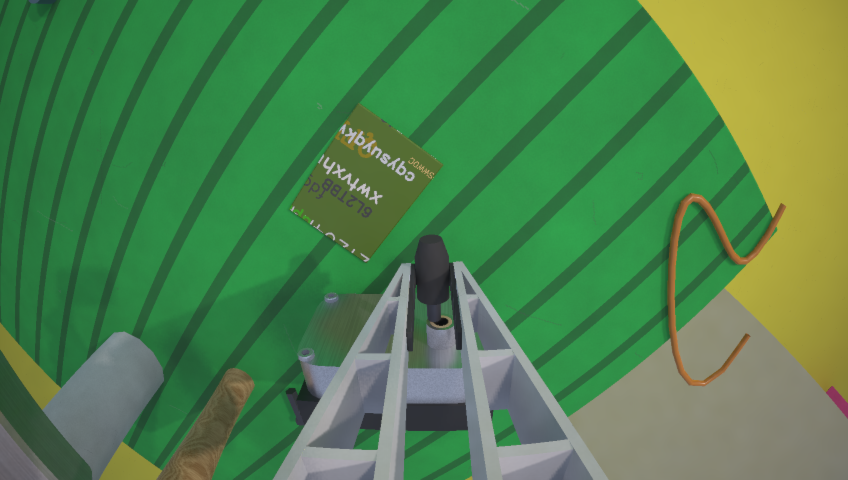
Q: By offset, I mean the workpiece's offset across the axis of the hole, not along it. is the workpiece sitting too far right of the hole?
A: no

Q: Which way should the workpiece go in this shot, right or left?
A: It should go right.

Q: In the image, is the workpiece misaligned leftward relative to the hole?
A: Yes
